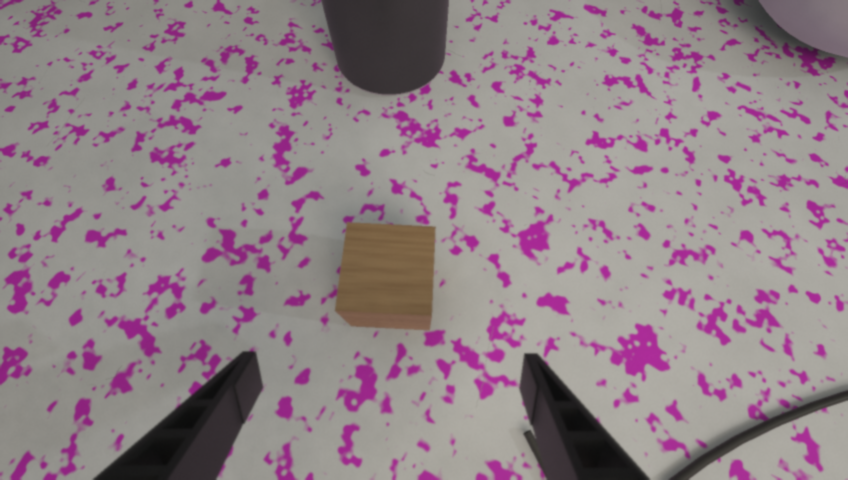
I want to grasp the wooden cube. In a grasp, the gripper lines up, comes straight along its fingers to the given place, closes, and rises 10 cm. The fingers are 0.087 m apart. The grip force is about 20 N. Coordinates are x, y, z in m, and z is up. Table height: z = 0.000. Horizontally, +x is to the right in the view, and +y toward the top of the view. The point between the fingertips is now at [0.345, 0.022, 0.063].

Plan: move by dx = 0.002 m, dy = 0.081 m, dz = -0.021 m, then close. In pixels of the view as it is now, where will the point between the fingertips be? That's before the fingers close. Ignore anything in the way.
[404, 188]

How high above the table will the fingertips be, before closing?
0.042 m

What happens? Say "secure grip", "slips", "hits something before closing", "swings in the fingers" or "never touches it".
never touches it

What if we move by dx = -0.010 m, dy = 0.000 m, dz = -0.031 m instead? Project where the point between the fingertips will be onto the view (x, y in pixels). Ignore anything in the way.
[371, 374]

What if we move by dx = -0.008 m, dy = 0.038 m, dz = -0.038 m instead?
[381, 287]

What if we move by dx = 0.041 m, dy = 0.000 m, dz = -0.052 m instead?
[487, 376]

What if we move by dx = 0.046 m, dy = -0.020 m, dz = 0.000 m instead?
[535, 437]
